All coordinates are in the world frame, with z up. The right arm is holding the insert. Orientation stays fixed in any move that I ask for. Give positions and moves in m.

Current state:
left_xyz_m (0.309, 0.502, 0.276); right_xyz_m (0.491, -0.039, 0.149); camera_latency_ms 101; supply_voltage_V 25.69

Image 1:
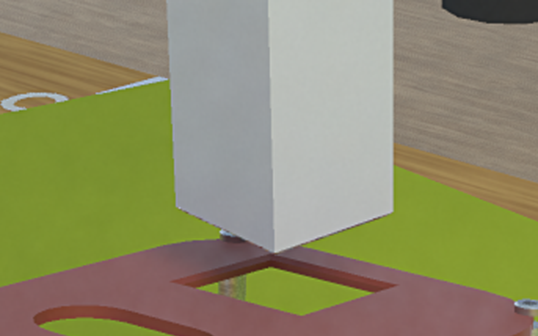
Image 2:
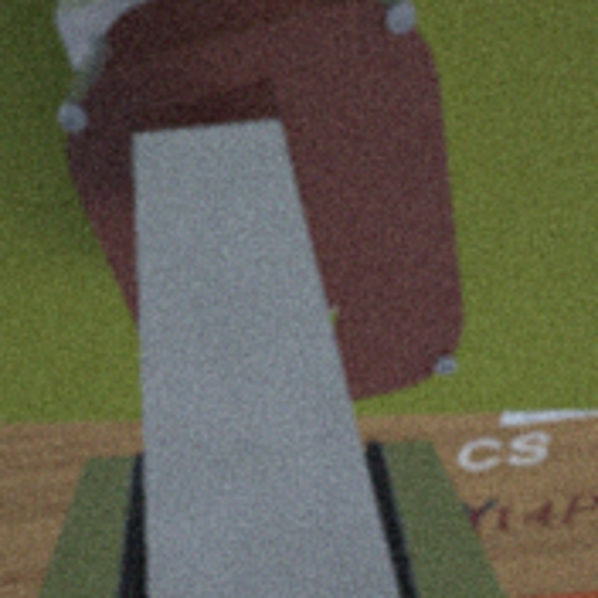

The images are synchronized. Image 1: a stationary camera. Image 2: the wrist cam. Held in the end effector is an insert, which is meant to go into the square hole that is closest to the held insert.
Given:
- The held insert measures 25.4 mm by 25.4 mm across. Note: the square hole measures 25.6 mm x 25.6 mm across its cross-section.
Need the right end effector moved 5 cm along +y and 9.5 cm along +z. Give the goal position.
(0.491, 0.011, 0.244)
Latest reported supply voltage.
25.69 V
